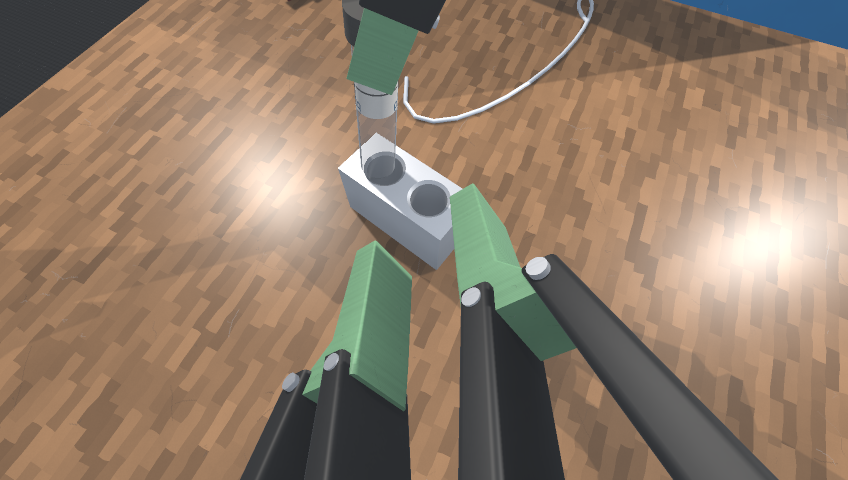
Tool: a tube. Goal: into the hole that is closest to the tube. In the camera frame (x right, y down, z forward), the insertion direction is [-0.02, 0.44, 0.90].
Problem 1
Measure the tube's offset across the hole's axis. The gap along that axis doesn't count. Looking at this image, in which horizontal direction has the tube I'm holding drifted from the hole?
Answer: To the left.
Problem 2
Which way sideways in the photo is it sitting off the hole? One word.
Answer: left
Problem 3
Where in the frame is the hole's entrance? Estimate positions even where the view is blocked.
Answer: [384, 168]
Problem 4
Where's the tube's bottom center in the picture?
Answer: [377, 165]
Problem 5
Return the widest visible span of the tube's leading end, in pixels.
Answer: 31 px
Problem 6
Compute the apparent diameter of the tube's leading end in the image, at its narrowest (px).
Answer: 24 px
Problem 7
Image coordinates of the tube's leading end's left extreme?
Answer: [362, 166]
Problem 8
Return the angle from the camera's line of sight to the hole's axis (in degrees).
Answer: 36°
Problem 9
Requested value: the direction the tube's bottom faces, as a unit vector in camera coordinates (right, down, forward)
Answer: [-0.09, 0.48, 0.87]
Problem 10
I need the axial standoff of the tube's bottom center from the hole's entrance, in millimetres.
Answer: 3.2 mm
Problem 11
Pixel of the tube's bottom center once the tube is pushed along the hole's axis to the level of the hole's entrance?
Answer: [378, 168]
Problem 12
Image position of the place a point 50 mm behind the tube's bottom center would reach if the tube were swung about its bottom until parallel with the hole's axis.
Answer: [369, 113]
